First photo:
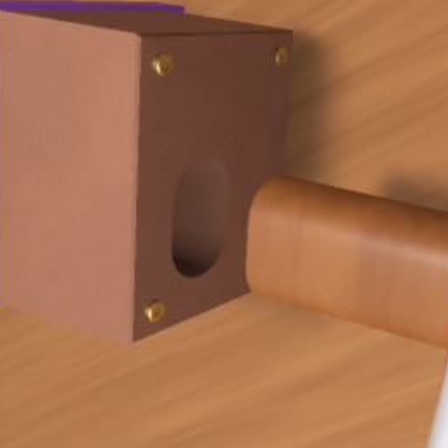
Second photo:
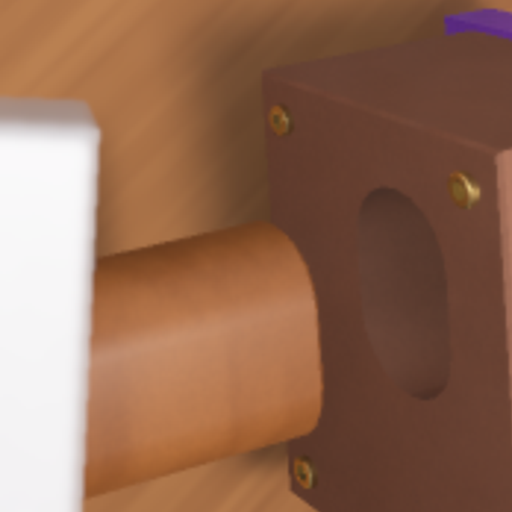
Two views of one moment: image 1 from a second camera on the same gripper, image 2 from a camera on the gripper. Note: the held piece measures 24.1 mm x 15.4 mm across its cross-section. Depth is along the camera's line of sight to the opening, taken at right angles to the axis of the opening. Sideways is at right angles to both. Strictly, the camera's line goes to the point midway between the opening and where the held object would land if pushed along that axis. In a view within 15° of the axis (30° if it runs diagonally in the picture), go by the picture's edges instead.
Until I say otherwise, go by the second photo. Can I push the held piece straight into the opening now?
Yes. It's lined up and straight, so guide it straight in.
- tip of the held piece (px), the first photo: [269, 235]
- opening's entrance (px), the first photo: [201, 217]
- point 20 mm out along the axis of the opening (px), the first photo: [283, 238]
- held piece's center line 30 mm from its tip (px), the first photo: [405, 269]
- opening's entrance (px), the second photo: [402, 292]
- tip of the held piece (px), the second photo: [283, 325]
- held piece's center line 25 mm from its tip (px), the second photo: [90, 376]
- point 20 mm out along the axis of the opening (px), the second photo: [259, 329]
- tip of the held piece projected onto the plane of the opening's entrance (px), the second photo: [404, 293]
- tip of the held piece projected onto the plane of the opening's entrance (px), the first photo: [200, 217]
